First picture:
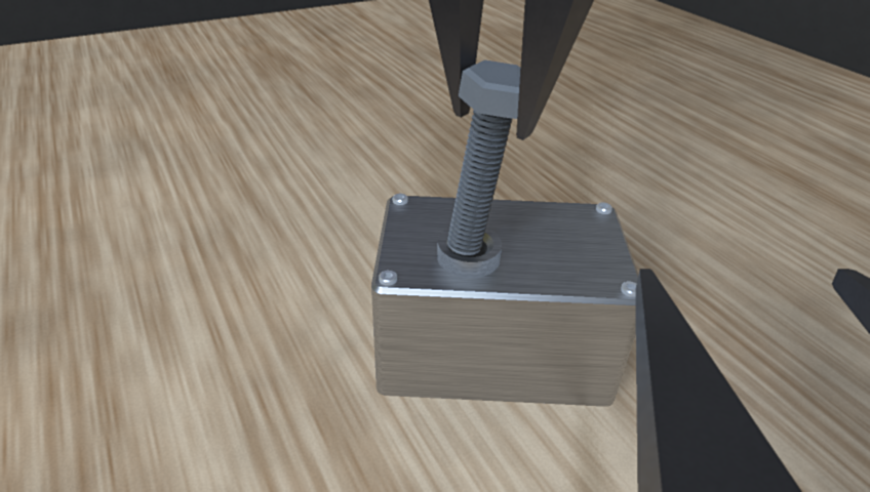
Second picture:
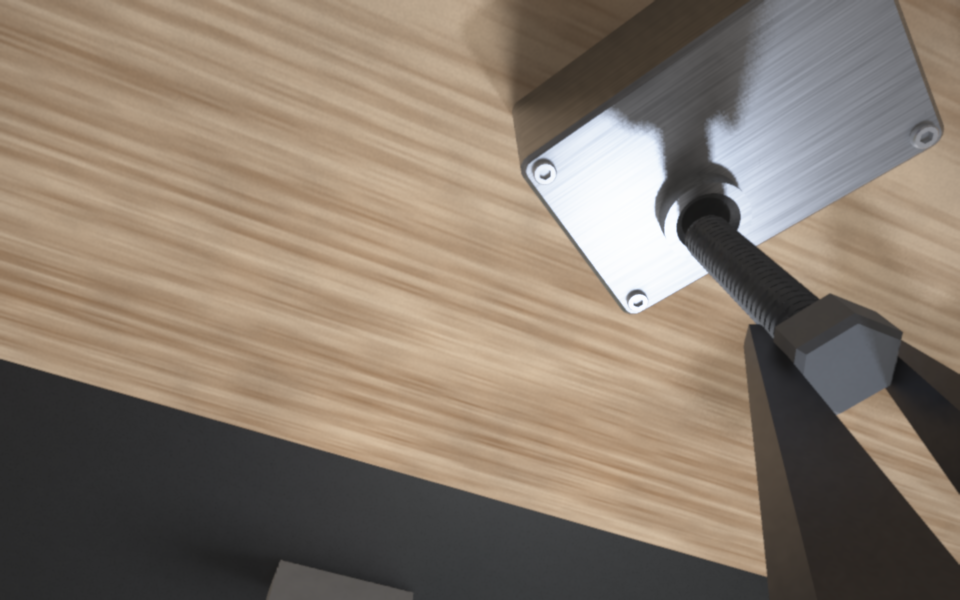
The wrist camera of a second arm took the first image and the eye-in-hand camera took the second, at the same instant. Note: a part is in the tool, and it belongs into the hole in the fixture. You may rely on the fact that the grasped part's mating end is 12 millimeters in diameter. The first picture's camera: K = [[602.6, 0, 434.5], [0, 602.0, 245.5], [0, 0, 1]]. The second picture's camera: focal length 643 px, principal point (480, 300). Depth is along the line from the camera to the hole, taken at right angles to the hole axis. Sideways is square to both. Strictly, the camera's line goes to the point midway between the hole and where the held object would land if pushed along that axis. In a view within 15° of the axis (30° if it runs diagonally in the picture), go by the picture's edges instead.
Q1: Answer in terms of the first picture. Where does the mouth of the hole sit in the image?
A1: (469, 242)
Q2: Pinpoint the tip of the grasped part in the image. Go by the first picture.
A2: (464, 244)
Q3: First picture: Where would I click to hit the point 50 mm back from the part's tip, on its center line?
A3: (494, 108)
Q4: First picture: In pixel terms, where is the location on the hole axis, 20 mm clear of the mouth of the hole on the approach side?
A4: (473, 192)
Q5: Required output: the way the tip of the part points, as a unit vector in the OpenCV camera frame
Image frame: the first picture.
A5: [-0.14, 0.78, 0.61]
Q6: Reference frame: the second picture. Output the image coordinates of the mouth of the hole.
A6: (708, 223)
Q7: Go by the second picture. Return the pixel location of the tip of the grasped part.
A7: (706, 236)
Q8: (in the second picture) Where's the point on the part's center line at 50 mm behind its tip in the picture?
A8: (815, 338)
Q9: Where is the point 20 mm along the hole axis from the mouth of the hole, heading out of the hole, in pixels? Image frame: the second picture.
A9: (734, 260)
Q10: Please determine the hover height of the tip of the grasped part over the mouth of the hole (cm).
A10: 0.1 cm
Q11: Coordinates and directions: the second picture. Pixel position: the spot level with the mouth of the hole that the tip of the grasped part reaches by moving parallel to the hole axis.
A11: (705, 235)
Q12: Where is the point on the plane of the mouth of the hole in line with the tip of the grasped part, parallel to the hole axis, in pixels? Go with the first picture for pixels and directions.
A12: (463, 246)
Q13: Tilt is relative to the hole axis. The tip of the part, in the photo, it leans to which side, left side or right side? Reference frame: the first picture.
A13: left
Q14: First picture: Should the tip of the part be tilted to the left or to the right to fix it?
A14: The tip should be tilted to the right.
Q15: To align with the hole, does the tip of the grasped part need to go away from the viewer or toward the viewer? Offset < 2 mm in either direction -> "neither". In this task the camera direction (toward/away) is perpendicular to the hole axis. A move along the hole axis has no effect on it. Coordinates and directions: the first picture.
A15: Away
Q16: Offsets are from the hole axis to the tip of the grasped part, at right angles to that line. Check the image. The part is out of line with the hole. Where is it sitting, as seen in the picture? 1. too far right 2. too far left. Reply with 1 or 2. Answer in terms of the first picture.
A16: 2
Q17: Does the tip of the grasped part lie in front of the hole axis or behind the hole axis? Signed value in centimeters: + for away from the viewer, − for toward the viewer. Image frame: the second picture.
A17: 0.3
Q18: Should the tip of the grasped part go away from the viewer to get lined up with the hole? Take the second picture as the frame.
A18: No
